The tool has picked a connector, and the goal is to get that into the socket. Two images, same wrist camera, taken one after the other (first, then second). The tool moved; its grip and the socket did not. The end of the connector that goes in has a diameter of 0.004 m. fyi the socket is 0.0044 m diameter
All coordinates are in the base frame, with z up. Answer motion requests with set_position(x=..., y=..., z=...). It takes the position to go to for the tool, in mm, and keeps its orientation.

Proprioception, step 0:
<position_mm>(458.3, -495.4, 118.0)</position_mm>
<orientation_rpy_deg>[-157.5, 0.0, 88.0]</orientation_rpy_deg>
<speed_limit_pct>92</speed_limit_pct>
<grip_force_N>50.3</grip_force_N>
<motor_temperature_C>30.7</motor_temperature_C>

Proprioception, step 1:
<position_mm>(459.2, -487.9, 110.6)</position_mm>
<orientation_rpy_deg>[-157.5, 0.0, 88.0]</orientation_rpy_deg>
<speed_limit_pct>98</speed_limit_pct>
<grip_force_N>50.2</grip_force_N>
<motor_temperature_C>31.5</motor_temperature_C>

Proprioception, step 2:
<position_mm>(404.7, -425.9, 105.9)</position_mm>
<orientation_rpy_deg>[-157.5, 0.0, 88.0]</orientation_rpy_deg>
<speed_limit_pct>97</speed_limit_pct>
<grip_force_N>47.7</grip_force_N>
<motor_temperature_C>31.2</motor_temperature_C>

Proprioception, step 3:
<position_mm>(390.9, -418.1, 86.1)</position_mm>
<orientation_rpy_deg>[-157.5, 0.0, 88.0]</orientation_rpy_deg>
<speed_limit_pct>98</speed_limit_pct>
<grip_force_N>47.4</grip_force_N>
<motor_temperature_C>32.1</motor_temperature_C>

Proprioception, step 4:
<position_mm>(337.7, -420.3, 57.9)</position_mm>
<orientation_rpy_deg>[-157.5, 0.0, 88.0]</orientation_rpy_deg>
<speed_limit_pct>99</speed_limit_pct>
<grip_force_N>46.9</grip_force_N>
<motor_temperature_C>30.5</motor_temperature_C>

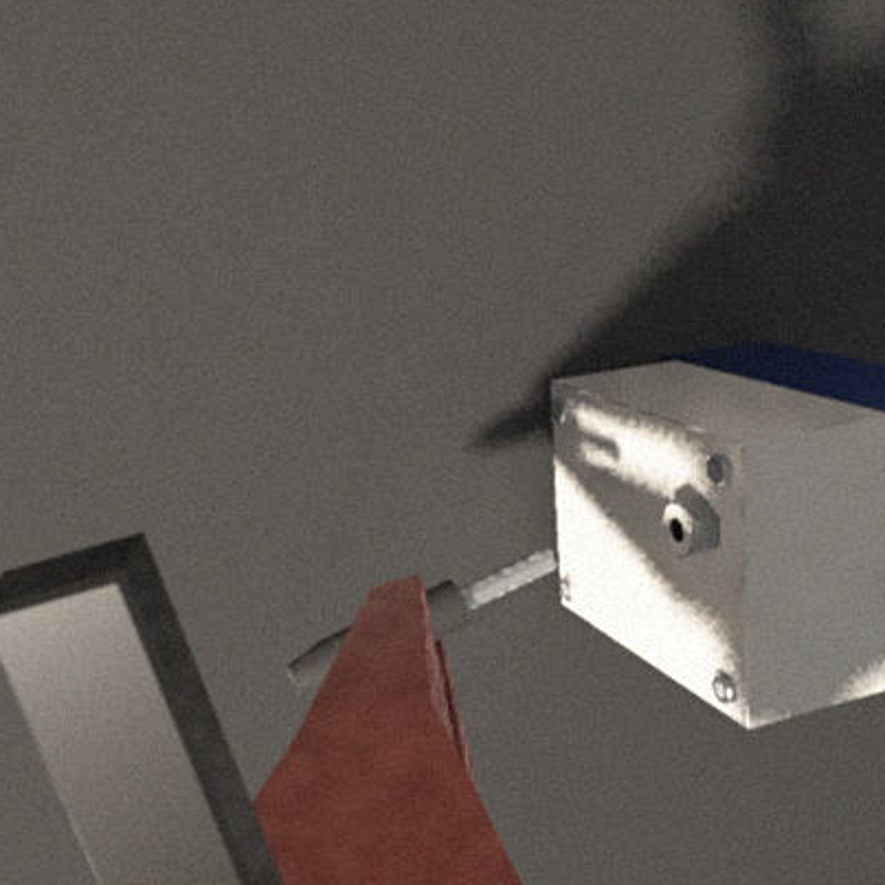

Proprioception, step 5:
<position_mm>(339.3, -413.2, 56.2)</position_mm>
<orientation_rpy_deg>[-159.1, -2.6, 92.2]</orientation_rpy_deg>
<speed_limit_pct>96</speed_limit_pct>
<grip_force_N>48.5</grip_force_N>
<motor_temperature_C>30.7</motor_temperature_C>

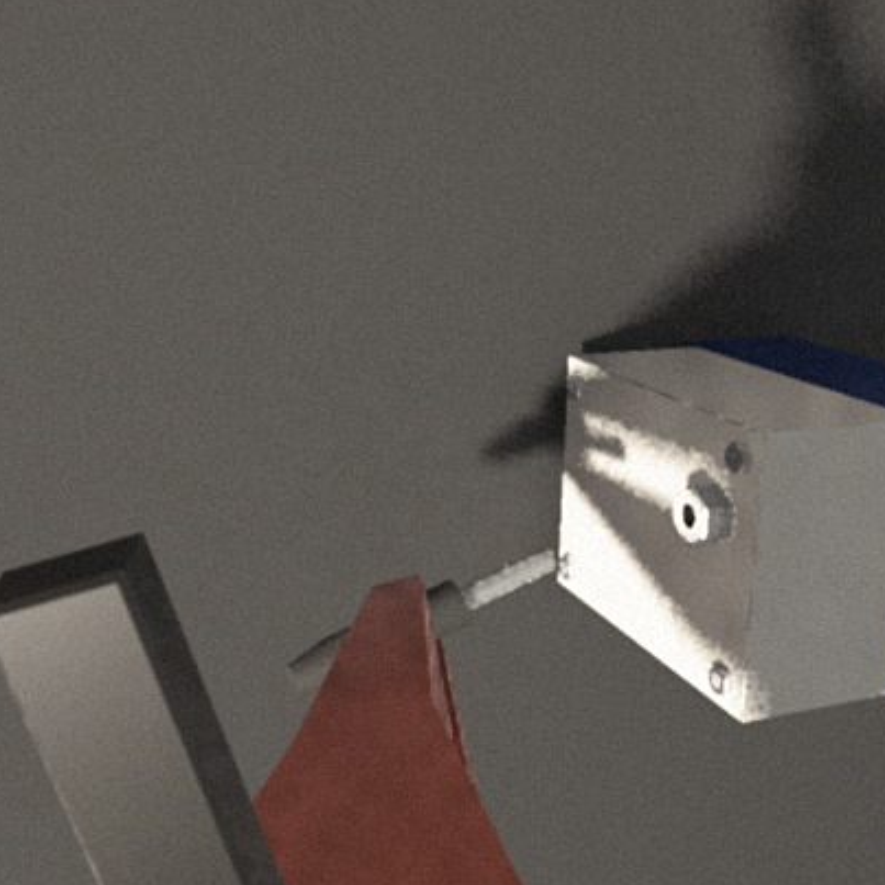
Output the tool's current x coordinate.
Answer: 339.3 mm
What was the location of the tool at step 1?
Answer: (459.2, -487.9, 110.6)
